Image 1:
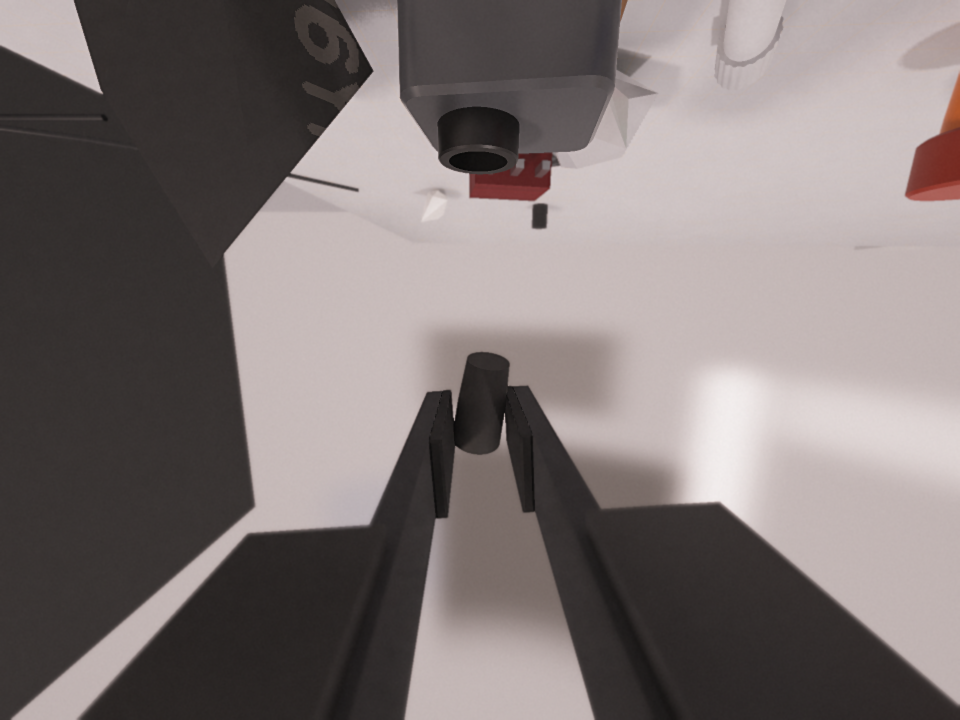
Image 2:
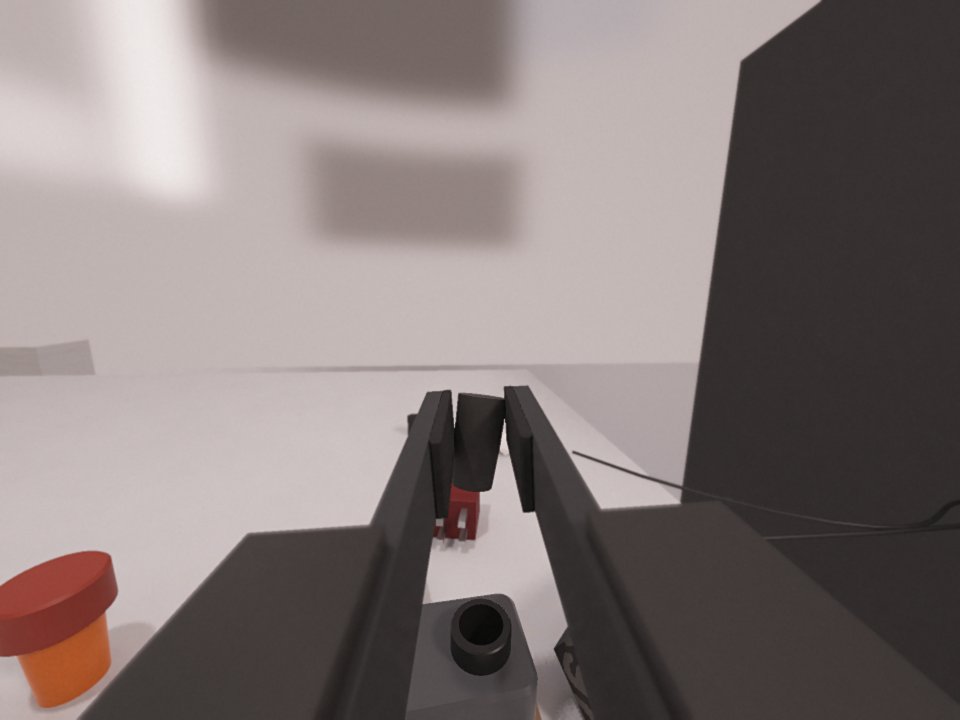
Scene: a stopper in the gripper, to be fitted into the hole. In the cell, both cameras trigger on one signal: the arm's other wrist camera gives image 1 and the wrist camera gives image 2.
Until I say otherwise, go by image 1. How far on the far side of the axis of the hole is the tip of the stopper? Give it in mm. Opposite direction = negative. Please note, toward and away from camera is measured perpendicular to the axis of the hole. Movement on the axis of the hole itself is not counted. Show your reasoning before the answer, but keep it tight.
Image 1: leading end at (488, 360), hole at (478, 162)
Image 2: leading end at (471, 484), hole at (481, 623)
Let g be the gap along the axis, d the offset away from image 1's camera, and s the offset to the right in image 1
s ≈ 3.2 mm
In image 1 it looks 43.3 mm out along the axis: 0.95 g + 0.3 d - 0.01 s = 43.3
In image 2 it looks 29.8 mm out along the axis: 0.67 g + 0.74 d - 0.06 s = 29.8
Solving: g = 46.0 mm, d = -1.1 mm
Answer: -1.1
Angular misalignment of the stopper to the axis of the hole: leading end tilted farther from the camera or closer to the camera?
closer
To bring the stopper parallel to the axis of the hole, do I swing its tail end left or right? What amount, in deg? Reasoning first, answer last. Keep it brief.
Leading end at (488, 360)
20 mm back along its center line: (477, 426)
If it were straight, that would be at (486, 435)
The difference has a component of 9.1 px left
At about 3.74 px/mm, that's 9.1 / 3.74 = 2.4 mm
Its tail end leans asin(2.4 / 20) = 7° that way, so its leading end points right
Answer: right, 7°
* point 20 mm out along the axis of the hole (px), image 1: (476, 253)
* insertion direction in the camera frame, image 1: [0.02, -0.98, -0.20]
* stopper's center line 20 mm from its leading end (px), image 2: (481, 410)
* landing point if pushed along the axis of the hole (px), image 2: (470, 626)
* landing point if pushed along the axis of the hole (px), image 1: (492, 161)
